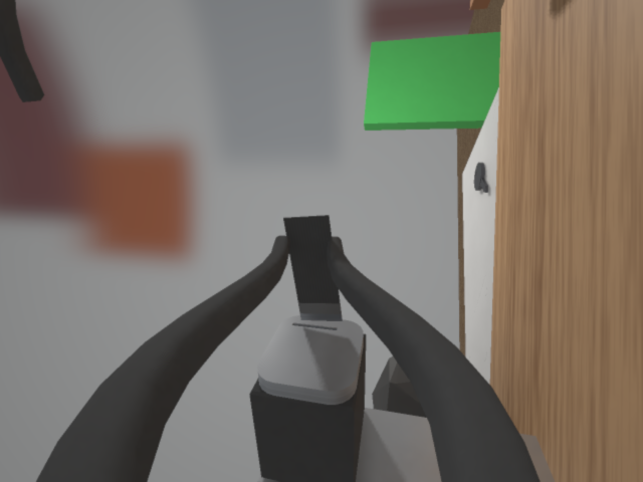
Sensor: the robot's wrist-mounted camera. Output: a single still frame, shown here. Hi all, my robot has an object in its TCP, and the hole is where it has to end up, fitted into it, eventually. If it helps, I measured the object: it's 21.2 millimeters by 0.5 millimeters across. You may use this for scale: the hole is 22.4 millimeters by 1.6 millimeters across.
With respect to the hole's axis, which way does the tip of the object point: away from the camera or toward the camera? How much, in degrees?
toward, 1 deg
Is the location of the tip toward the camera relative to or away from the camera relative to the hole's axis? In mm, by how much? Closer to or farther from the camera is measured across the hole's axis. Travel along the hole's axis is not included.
away, 0.3 mm
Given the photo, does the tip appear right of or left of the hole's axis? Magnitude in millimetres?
right, 3.5 mm
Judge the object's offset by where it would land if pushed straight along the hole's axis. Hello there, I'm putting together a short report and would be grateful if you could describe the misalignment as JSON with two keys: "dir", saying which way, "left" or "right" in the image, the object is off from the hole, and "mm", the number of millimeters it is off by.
{"dir": "right", "mm": 3.5}
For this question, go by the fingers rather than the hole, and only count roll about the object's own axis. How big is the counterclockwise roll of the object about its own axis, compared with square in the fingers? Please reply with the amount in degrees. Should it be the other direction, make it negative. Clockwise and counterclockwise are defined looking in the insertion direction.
-15
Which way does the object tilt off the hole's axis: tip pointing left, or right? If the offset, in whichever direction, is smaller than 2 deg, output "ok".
right
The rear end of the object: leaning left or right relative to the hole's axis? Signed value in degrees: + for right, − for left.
-6
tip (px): [321, 320]
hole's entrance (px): [314, 326]
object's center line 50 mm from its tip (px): [306, 224]
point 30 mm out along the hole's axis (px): [312, 272]
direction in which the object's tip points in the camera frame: [0.13, 0.93, 0.33]
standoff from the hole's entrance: 3.1 mm
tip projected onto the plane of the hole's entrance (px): [321, 325]
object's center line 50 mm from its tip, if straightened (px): [318, 224]
